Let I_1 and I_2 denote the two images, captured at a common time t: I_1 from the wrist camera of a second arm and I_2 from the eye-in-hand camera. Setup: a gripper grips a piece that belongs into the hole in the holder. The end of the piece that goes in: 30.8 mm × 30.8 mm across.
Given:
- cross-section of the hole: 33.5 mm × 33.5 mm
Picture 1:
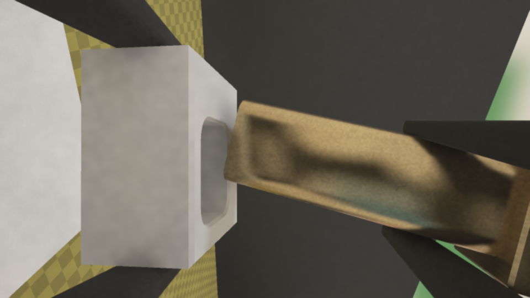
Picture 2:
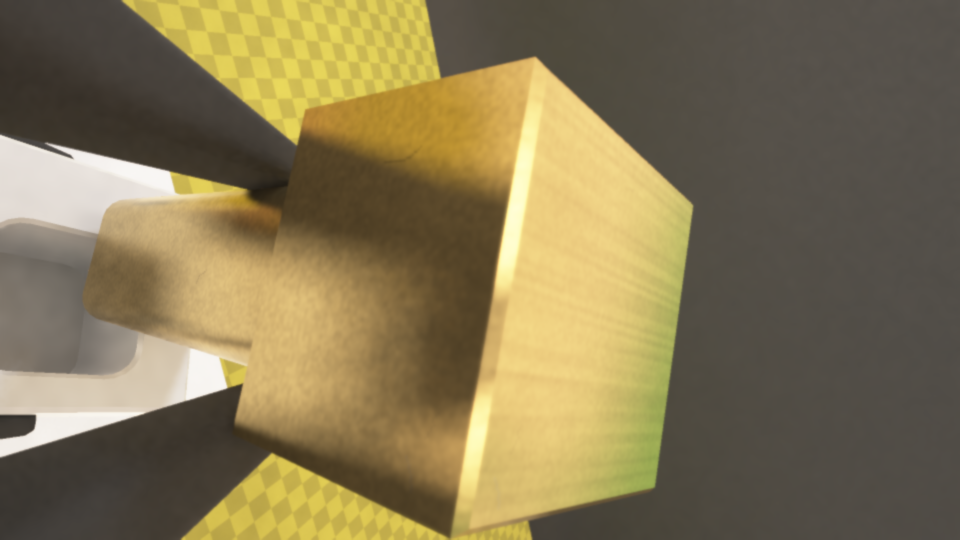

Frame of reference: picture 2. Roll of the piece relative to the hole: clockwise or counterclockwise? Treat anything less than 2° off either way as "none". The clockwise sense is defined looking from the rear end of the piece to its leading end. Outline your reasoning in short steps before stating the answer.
Across its leading end, its midline runs from (146, 326) to (175, 211)
Matched to the hole, that would run from (147, 326) to (174, 210)
So it's rolled about 1° clockwise
Final answer: none
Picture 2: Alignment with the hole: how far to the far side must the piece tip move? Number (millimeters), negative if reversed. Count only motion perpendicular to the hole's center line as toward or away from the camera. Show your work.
Picture 2: leading end at (161, 268), hole at (70, 301)
Picture 1: leading end at (244, 141), hole at (217, 170)
Let g be the gap along the axis, d the offset away from picture 2's camera, and s the offset downward in picture 2
s ≈ -1.9 mm
In picture 2 it looks 20.5 mm out along the axis: 0.42 g + 0.91 d + 0.01 s = 20.5
In picture 1 it looks 10.3 mm out along the axis: 0.96 g + 0.24 d + 0.14 s = 10.3
Solving: g = 6.1 mm, d = 19.7 mm
Final answer: -19.7
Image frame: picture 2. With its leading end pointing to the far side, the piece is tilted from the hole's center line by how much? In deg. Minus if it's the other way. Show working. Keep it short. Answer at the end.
Leading end at (161, 268)
50 mm back along its center line: (261, 280)
If it were straight, that would be at (293, 230)
The difference has a component of 40.9 px to the near side
At about 3.78 px/mm, that's 40.9 / 3.78 = 10.8 mm
Its rear end leans asin(10.8 / 50) = 12° that way, so its leading end points to the far side
Final answer: 12
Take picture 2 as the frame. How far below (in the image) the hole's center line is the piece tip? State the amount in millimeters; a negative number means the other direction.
-1.9
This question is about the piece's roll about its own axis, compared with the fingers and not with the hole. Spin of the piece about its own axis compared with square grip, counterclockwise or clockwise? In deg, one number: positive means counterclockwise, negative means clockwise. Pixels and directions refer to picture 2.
-13
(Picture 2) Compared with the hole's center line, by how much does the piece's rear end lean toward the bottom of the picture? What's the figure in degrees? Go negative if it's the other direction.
9
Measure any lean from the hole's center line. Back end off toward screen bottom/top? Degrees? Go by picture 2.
Toward screen bottom, 9°
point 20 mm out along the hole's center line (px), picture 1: (274, 171)
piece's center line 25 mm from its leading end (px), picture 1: (305, 156)
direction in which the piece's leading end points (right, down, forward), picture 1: [-0.94, -0.24, 0.23]
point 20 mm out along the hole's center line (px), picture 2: (115, 288)
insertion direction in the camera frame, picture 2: [-0.86, 0.15, 0.49]
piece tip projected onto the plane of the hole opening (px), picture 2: (147, 271)
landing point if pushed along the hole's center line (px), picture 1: (229, 141)
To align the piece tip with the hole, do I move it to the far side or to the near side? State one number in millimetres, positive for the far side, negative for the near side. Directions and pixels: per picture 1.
-16.7
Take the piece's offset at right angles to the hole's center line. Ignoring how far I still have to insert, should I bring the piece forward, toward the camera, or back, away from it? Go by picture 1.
I should bring it forward.
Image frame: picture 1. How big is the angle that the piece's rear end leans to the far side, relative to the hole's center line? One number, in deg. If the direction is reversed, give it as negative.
-7
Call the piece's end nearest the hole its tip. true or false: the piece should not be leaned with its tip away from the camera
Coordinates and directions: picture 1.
true
